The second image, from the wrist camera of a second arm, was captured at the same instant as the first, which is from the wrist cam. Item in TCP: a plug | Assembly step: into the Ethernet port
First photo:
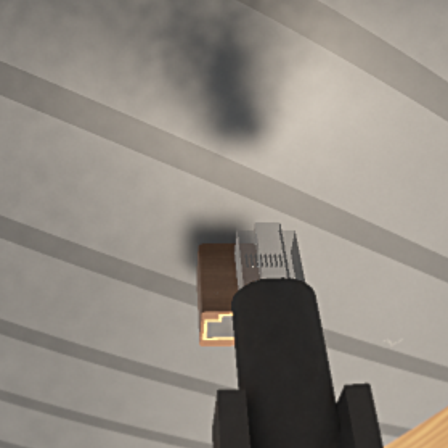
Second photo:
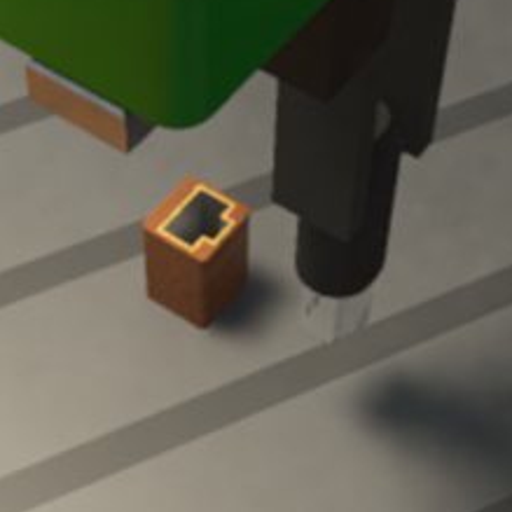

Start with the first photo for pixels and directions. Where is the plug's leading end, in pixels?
(264, 241)
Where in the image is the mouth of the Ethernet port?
(231, 329)
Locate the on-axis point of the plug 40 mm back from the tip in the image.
(289, 419)
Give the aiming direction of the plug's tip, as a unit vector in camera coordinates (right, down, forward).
[0.00, -0.66, 0.76]
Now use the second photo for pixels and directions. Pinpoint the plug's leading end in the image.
(333, 314)
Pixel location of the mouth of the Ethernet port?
(196, 217)
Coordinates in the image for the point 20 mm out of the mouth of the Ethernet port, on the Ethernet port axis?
(195, 144)
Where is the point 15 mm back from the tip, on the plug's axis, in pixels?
(339, 261)
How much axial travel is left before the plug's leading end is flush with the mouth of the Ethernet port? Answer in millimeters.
1.4 mm
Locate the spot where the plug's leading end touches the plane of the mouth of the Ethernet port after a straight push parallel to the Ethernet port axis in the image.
(333, 319)
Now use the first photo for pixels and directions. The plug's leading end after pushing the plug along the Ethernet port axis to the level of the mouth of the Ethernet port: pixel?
(263, 235)
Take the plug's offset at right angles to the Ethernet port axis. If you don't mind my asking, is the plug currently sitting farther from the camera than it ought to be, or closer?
closer
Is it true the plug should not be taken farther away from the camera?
No
